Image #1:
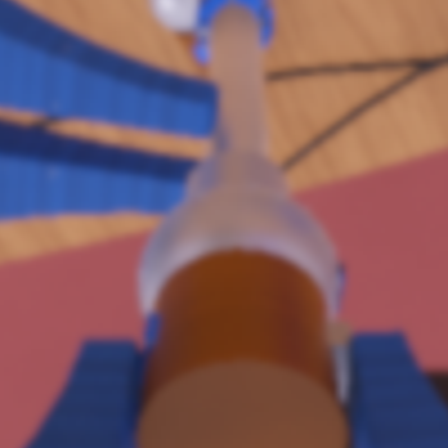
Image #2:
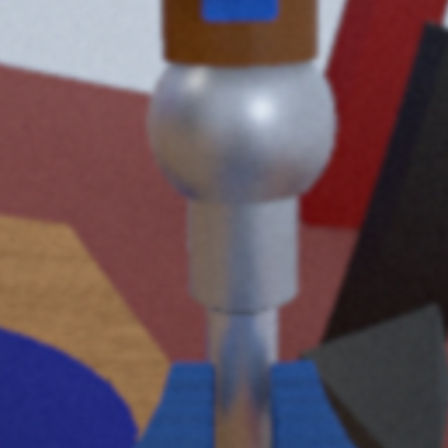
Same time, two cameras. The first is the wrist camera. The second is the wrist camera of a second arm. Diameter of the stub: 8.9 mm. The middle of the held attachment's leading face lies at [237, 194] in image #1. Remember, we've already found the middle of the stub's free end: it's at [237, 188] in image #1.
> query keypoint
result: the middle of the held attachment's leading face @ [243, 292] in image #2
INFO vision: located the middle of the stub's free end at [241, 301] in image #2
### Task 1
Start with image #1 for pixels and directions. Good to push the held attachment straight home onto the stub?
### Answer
Yes. It's lined up and straight, so slide it straight on.
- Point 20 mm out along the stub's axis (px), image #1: [239, 269]
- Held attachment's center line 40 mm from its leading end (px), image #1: [241, 383]
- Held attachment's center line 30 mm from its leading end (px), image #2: [240, 50]
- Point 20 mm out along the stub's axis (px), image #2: [239, 144]
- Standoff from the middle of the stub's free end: 1.2 mm
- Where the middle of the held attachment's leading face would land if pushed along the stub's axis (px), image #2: [243, 301]
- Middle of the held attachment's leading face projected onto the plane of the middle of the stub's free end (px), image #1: [237, 190]
